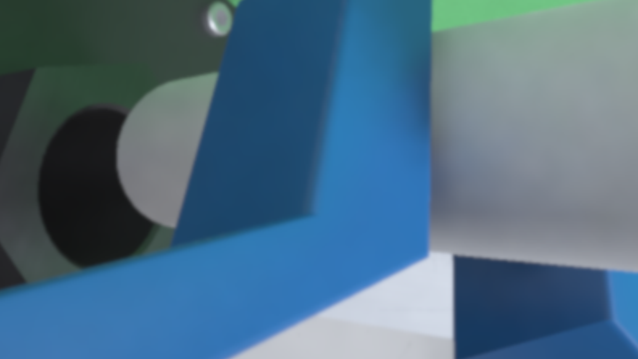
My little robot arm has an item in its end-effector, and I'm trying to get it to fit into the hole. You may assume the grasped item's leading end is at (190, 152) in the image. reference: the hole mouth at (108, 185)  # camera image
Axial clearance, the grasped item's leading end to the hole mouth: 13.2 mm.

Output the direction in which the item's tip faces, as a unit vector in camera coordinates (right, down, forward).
[-0.66, 0.16, 0.73]

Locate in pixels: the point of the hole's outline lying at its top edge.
(103, 107)

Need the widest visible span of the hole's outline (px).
160

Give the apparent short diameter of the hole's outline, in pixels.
123

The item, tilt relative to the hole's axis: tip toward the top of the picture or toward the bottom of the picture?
up

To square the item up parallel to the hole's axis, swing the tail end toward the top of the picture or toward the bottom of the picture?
up

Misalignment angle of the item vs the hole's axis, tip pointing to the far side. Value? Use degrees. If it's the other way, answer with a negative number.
23

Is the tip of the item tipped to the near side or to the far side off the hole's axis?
far side

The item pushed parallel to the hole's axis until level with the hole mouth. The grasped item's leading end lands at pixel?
(109, 162)

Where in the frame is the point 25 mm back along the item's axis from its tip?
(302, 146)

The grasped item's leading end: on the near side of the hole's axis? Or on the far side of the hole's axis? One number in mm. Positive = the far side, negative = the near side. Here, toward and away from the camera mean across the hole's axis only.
0.5

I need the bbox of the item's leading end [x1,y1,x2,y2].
[117, 79, 255, 227]

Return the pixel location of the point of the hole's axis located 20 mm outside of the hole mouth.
(234, 171)

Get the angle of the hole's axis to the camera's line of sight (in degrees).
43
